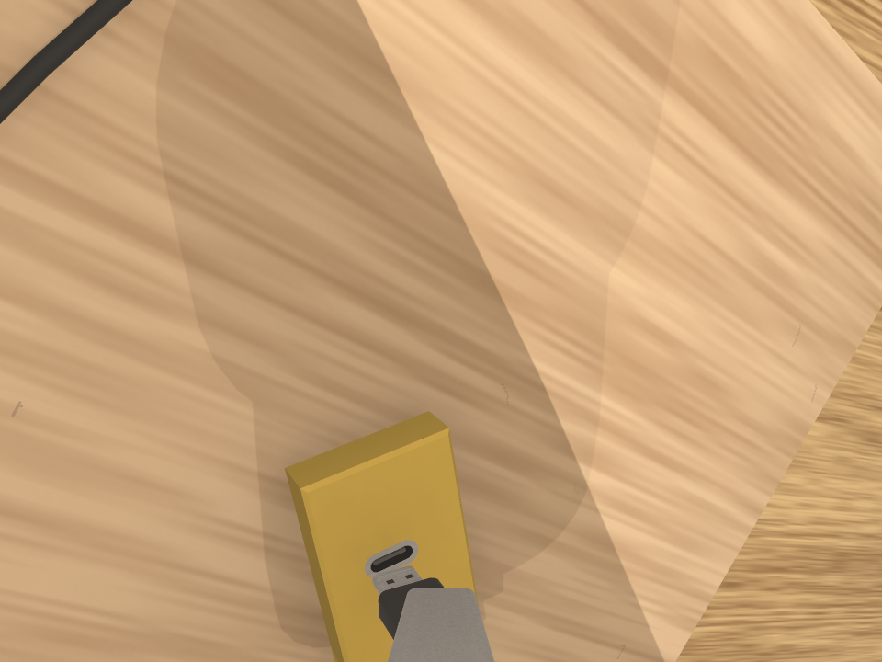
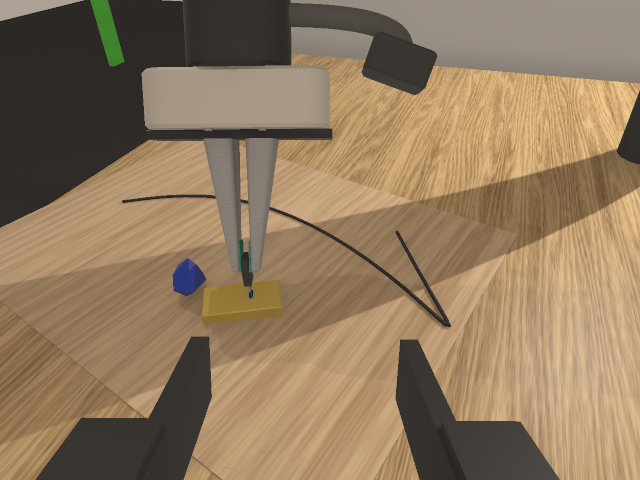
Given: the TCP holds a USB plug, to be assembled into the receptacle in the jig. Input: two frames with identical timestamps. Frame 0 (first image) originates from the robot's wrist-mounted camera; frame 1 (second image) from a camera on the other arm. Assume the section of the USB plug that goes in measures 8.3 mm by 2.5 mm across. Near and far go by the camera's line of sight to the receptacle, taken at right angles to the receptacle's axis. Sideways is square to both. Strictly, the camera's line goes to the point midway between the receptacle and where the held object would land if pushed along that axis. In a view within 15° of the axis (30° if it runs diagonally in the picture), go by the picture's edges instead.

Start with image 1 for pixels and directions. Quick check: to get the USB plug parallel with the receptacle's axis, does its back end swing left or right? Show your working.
Leading end at (392, 574)
10 mm back along its center line: (414, 606)
If it were straight, that would be at (417, 605)
The difference has a component of 2.6 px left
At about 5.9 px/mm, that's 2.6 / 5.9 = 0.4 mm
Its back end leans asin(0.4 / 10) = 2° that way, so its leading end points right
So: Right
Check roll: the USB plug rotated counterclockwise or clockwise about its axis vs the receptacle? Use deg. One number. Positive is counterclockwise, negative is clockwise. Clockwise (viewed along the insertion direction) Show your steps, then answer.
Across its leading end, its midline runs from (371, 580) to (413, 569)
Matched to the receptacle, that would run from (372, 583) to (413, 566)
So it's rolled about 9° clockwise
So: -9
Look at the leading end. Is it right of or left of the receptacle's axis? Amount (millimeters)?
1.7 mm left
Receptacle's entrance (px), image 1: (391, 558)
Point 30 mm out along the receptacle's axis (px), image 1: (471, 655)
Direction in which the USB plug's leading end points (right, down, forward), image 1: [-0.43, -0.32, 0.85]
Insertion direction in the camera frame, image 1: [-0.47, -0.30, 0.83]
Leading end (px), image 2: (249, 289)
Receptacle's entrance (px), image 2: (251, 294)
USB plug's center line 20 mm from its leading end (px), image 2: (246, 267)
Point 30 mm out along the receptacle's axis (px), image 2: (246, 262)
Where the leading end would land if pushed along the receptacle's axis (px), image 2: (250, 292)
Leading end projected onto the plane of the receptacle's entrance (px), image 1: (384, 564)
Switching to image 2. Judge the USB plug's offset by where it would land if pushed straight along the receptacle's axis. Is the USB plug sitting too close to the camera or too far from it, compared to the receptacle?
Too far
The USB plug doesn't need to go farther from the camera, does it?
No, it doesn't.
